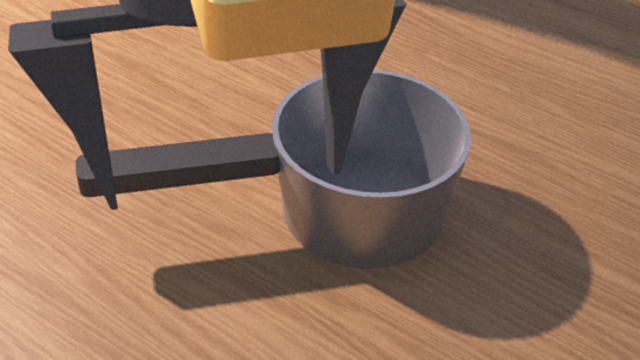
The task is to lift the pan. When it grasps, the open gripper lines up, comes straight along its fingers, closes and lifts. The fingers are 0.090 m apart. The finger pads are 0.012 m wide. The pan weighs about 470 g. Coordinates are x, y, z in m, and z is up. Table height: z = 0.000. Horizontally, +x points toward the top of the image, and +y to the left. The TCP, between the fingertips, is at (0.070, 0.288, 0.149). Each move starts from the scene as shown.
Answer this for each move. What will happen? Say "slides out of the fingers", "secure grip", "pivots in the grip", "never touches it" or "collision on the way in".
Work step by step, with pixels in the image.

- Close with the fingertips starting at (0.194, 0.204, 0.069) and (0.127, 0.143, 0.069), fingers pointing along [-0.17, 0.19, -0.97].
Open fingertips: (393, 142) and (515, 229)
Their height above the table: 0.069 m
Way in: clear.
Between the pads: nothing. They close 0.002 m short of it.
Answer: never touches it

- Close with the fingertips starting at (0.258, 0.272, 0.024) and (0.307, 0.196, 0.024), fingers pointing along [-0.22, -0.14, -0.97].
Open fingertips: (278, 128) and (388, 87)
Their height above the table: 0.024 m
Way in: clear.
Between the pads: nothing. They close 0.011 m to the side of it.
Answer: never touches it
